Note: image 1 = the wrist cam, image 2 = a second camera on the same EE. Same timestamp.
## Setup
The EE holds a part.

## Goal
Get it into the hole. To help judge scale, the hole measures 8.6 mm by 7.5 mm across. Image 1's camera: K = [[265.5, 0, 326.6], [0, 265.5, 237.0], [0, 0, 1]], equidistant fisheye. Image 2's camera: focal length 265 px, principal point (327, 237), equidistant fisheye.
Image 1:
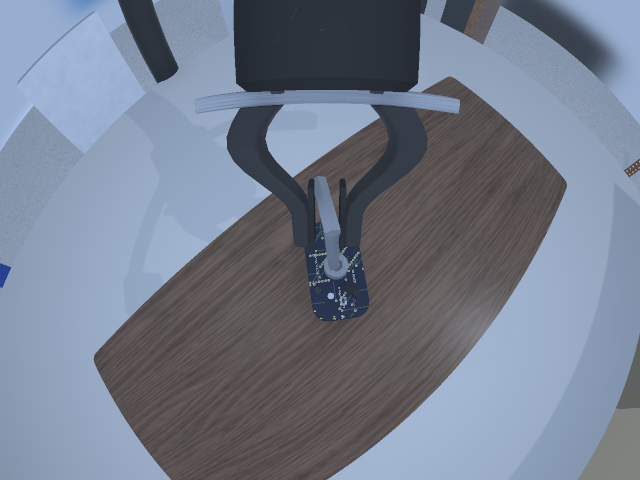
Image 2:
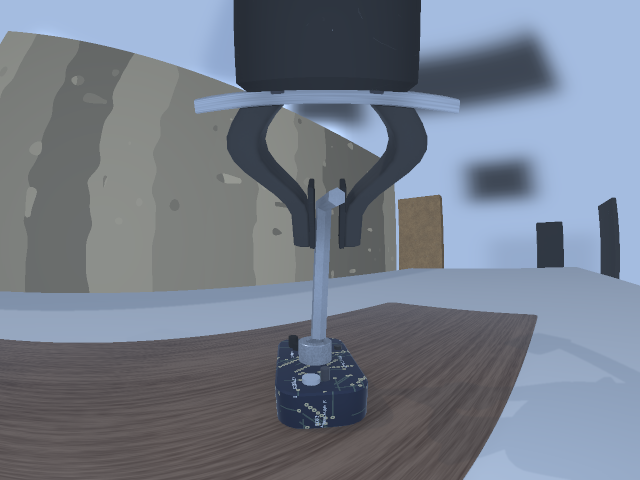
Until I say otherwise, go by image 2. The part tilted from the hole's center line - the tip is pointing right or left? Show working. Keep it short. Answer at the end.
Tip at (318, 338)
50 mm back along its center line: (322, 239)
If it were straight, that would be at (318, 239)
The difference has a component of 4.3 px right
At about 2.04 px/mm, that's 4.3 / 2.04 = 2.1 mm
Its back end leans asin(2.1 / 50) = 2° that way, so its tip points left
Answer: left

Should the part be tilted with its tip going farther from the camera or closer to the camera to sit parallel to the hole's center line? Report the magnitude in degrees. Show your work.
If it were straight, the part would be seen about 72° from end-on
It's seen about 70° from end-on
Its back end leans 72 - 70 = 2° closer to the camera, so its tip points farther from the camera
Answer: closer, 2 degrees

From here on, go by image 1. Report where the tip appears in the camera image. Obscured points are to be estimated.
(333, 264)

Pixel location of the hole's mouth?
(336, 264)

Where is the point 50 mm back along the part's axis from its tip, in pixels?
(331, 238)

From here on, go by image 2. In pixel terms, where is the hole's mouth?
(314, 340)

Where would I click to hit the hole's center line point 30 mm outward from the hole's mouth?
(314, 282)

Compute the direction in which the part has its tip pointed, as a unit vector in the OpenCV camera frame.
[-0.04, 1.00, -0.03]

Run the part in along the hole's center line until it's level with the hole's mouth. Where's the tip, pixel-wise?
(318, 340)

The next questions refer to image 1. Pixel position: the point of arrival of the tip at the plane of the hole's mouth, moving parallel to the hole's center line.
(333, 264)
